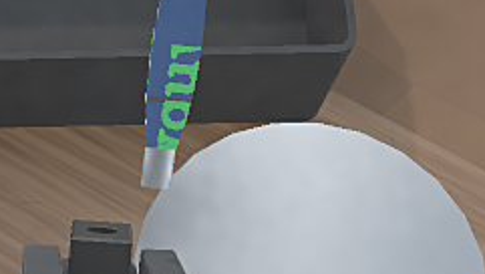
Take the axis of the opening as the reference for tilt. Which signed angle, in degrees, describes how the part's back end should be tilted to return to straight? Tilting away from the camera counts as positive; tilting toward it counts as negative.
-5°
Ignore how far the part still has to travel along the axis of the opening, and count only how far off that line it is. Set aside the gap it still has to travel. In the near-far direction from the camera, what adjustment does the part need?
Move it farther from the camera.
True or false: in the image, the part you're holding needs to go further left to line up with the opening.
True
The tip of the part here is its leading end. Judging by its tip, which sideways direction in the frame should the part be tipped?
Right
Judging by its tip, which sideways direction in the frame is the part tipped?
Left
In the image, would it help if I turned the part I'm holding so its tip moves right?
Yes
